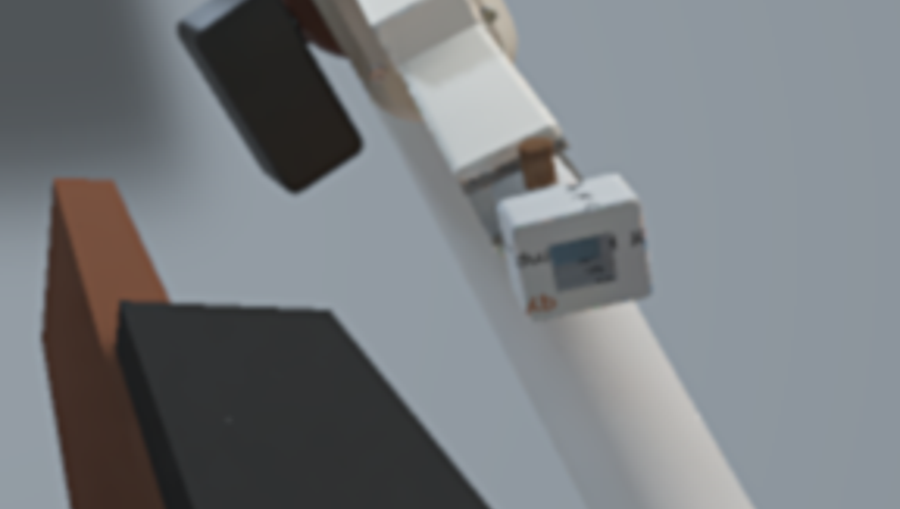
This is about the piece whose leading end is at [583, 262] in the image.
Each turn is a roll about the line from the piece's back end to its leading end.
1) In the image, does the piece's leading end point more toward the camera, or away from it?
toward

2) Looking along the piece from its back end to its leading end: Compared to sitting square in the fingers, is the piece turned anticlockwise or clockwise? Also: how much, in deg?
14 degrees anticlockwise
